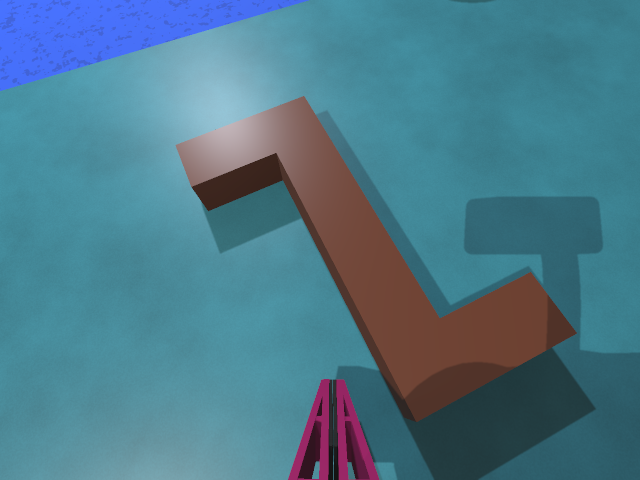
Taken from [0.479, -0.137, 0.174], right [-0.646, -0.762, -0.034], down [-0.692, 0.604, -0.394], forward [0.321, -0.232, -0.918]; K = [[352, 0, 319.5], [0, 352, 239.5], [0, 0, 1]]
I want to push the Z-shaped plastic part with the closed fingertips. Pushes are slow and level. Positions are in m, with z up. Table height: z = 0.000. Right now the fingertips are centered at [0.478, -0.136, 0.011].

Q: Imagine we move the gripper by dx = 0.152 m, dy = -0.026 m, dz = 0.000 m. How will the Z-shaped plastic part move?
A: It slides, and turns clockwise by about 10° (seen from above).

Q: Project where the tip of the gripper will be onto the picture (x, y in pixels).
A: [194, 144]

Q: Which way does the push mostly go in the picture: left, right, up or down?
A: up

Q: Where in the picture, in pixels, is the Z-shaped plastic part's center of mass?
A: [348, 237]

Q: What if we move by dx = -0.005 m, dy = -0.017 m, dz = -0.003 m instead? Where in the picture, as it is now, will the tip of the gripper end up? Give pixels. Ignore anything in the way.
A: [369, 377]

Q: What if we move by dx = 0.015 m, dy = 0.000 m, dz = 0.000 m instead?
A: [310, 367]

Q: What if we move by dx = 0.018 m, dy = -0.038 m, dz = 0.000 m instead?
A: [368, 305]
